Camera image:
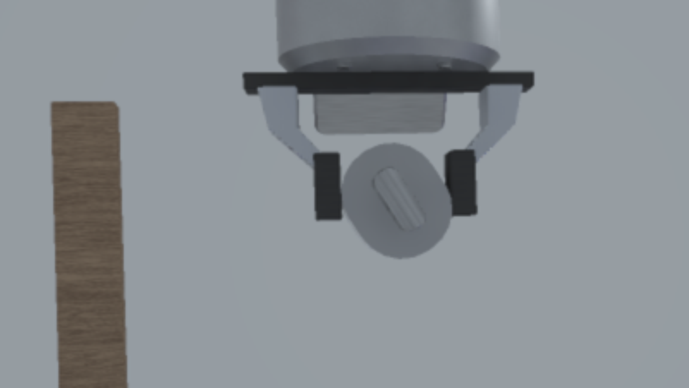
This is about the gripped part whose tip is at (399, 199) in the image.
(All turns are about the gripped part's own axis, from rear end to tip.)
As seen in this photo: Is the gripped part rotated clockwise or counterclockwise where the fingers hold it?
Counterclockwise

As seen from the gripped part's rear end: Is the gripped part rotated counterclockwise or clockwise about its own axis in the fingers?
Clockwise

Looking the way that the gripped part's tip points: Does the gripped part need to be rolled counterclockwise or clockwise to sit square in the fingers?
Counterclockwise
